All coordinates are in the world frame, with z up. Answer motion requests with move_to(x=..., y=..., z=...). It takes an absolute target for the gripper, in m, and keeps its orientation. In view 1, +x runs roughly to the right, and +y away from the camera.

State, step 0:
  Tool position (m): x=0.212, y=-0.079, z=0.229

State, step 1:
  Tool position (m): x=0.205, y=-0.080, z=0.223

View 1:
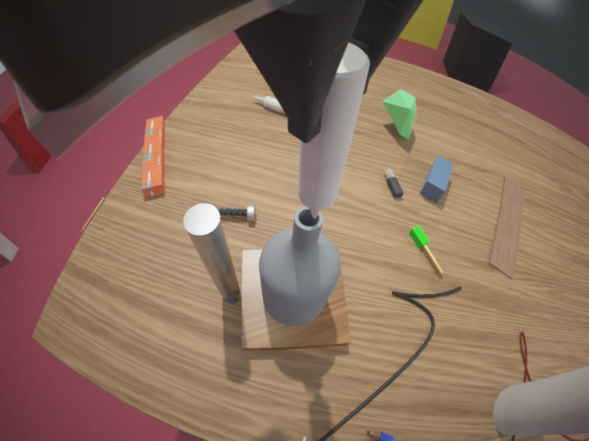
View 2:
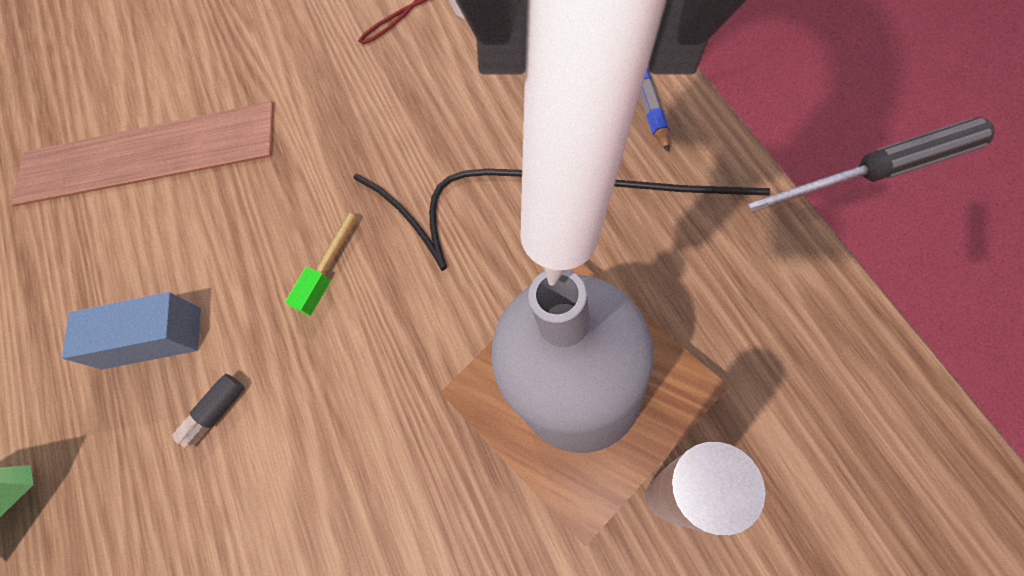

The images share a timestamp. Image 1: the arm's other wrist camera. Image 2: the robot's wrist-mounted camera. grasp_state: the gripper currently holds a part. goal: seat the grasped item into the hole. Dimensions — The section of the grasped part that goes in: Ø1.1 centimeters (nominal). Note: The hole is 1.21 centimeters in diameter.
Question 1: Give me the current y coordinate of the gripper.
-0.080 m
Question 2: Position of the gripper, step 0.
x=0.212, y=-0.079, z=0.229
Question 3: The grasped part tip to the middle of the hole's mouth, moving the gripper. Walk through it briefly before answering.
Now at x=0.205, y=-0.080, z=0.223
Move by x=-0.003, y=0.001, z=-0.003
x: 0.205 - 0.003 = 0.202
y: -0.080 + 0.001 = -0.079
z: 0.223 - 0.003 = 0.220
Final answer: move_to(x=0.202, y=-0.079, z=0.220)
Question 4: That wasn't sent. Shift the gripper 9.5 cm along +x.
move_to(x=0.300, y=-0.080, z=0.223)
